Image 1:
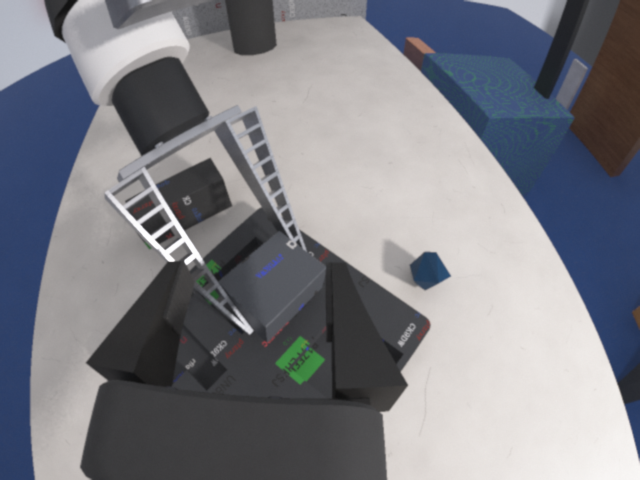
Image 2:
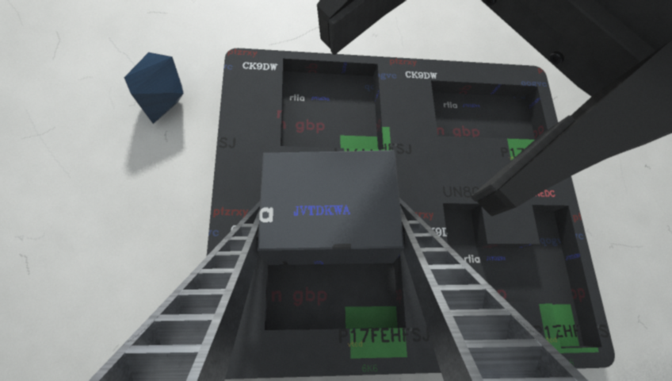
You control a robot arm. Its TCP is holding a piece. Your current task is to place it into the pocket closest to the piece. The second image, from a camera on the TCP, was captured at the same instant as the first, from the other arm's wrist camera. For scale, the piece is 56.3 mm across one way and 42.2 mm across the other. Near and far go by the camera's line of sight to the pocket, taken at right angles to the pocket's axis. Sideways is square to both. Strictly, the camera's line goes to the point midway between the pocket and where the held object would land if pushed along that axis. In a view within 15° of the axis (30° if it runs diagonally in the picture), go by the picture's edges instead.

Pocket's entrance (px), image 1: (248, 282)
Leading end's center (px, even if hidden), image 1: (273, 295)
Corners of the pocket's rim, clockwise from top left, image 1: (197, 291), (255, 236), (302, 272), (241, 334)
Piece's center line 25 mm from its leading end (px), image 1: (272, 278)
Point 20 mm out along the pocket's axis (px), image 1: (243, 269)
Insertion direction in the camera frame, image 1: [0.00, 0.55, 0.84]
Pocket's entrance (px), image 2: (335, 272)
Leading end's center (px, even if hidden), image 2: (330, 219)
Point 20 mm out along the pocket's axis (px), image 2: (341, 266)
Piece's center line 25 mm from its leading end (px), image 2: (329, 201)
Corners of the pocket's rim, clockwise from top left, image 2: (268, 219), (397, 221), (406, 327), (264, 330)
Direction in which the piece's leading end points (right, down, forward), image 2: [0.01, 0.39, 0.92]
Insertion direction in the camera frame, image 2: [-0.11, 0.34, 0.94]
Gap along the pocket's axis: 6.2 mm
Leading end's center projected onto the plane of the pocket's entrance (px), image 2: (328, 222)
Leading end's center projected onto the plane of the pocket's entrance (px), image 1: (274, 298)
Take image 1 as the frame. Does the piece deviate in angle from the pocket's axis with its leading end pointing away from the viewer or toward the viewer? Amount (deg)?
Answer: 0°
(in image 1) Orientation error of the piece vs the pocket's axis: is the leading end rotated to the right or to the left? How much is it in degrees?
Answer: Left, 8°
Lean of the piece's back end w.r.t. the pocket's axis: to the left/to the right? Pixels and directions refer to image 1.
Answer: Right
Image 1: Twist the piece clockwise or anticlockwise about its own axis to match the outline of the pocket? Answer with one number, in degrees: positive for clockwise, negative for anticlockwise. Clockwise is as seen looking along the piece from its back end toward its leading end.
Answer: 0
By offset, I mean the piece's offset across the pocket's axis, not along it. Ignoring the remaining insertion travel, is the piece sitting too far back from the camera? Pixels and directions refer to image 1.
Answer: No.
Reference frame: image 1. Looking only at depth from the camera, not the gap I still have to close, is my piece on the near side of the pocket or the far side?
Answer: It's on the near side.
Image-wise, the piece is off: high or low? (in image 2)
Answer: High
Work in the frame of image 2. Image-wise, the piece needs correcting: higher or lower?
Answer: Lower
